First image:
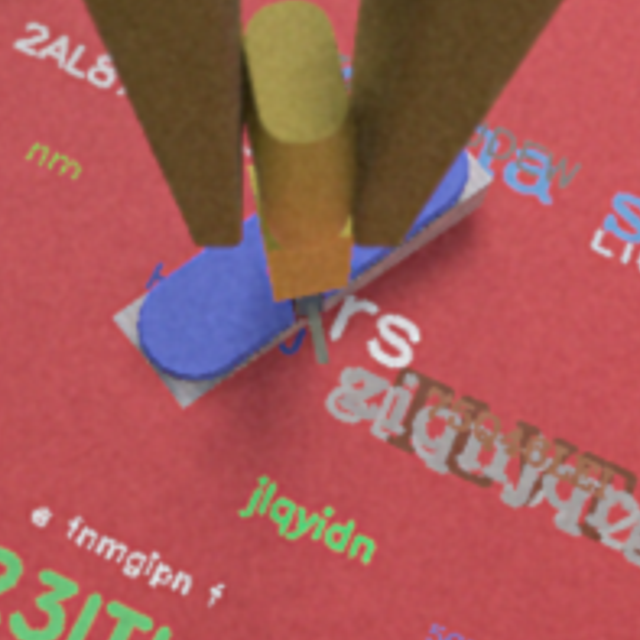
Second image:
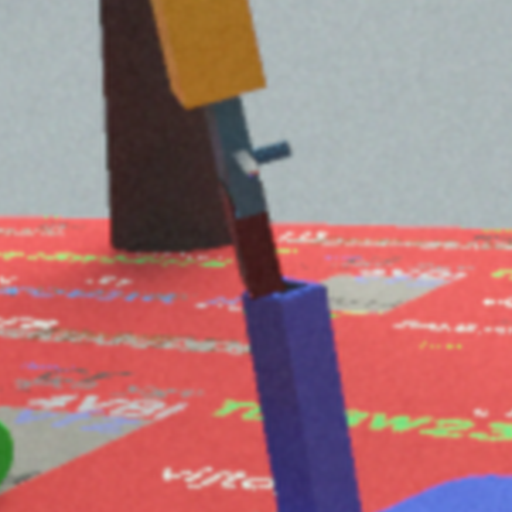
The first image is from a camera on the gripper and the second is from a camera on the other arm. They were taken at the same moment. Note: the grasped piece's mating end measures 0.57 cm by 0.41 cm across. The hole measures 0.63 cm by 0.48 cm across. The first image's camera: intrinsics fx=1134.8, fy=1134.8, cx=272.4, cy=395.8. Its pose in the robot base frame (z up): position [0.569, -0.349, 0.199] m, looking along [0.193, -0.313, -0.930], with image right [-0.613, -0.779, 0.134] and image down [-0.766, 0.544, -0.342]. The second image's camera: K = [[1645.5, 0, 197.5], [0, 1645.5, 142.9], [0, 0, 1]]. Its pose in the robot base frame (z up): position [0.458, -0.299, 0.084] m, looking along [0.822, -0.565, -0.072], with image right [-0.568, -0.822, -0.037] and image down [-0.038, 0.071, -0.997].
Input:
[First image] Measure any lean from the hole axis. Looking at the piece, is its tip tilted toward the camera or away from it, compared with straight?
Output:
away
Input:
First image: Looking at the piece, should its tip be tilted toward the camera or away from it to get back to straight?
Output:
toward
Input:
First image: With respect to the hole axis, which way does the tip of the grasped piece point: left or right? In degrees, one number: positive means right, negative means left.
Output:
1.9
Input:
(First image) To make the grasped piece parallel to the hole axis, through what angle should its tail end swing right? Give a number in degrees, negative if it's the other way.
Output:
1.9
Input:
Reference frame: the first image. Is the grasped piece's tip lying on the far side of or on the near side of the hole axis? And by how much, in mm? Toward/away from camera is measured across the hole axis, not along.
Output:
28 mm to the near side
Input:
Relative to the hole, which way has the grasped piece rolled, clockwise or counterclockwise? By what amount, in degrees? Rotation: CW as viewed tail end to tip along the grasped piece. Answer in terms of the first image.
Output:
26.4° clockwise
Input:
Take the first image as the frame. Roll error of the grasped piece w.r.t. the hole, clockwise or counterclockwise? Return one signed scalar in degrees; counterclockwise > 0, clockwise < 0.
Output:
-26.4
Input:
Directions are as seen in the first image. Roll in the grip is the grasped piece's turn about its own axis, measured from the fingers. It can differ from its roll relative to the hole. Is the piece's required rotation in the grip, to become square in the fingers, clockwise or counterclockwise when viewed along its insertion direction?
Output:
Clockwise
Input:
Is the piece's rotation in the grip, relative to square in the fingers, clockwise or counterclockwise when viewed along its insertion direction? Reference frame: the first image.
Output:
Counterclockwise
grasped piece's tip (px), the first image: (305, 300)
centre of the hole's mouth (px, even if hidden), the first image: (309, 146)
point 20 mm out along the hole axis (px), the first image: (315, 80)
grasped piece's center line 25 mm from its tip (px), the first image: (303, 256)
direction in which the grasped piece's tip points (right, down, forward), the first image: [0.04, 0.13, 0.99]
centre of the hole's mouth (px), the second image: (282, 287)
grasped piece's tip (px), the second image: (263, 287)
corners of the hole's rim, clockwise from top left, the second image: (254, 289), (282, 279), (311, 284), (283, 294)
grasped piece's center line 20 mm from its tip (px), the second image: (226, 124)
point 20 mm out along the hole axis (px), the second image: (258, 139)
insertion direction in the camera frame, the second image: [0.17, 0.97, 0.16]
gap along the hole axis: 8 mm
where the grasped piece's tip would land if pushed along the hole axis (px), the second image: (274, 350)
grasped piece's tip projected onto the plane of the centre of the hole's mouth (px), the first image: (303, 316)
